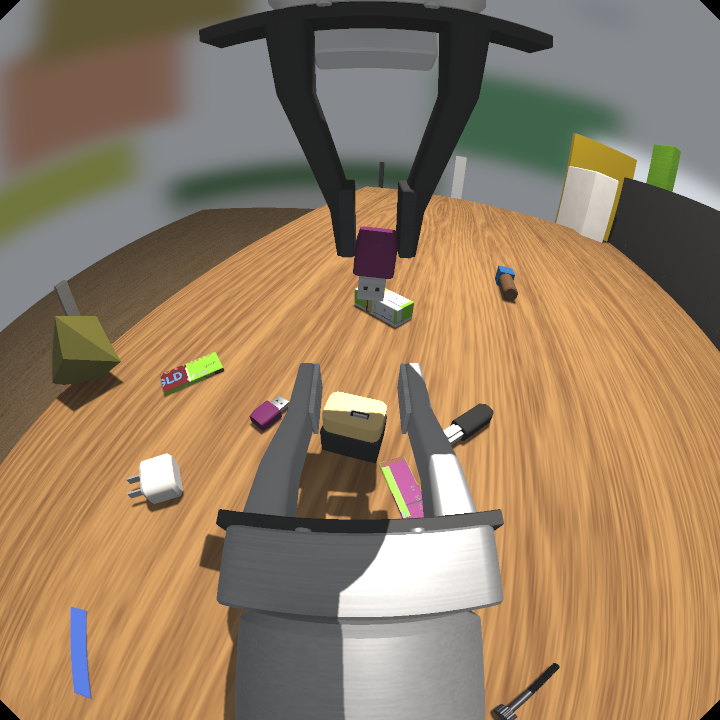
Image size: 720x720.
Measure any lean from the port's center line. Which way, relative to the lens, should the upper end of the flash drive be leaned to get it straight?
Toward the lens

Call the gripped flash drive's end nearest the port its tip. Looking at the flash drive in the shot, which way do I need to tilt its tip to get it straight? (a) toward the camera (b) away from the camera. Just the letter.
b

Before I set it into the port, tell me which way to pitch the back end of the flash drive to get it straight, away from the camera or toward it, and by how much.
Toward the camera by 6.2°

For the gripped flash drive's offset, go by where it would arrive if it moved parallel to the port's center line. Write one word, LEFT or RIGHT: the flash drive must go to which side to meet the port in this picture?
LEFT

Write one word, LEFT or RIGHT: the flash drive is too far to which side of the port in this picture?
RIGHT

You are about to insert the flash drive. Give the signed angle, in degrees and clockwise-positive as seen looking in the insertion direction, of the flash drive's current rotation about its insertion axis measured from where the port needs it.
-13.8°

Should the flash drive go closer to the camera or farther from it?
Farther

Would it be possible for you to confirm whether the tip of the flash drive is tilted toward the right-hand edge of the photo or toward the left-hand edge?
It is tilted toward the left-hand edge.

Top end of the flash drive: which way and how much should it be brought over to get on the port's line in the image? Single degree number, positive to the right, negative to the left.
-3.1°

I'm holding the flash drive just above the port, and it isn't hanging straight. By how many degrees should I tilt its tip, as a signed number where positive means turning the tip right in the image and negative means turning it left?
3.1°
